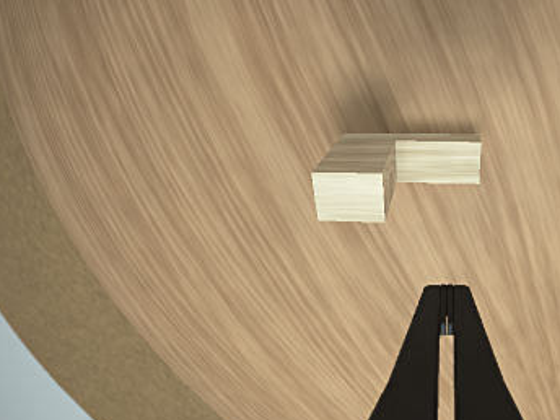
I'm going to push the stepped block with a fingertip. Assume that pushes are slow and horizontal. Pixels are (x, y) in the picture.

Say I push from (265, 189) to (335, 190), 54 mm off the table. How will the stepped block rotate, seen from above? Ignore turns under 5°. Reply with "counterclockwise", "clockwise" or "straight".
straight
